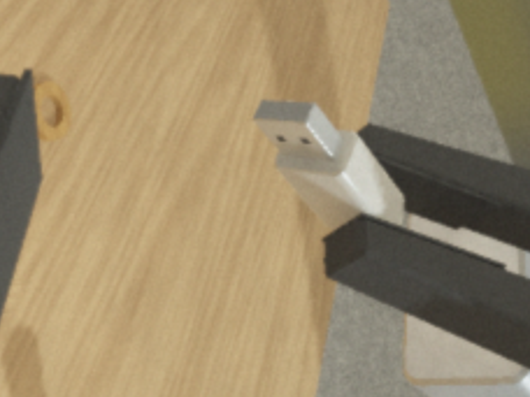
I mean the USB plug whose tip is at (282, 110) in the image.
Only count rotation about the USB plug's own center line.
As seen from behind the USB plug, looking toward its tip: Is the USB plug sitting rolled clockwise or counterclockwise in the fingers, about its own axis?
counterclockwise
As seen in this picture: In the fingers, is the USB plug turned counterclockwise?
no
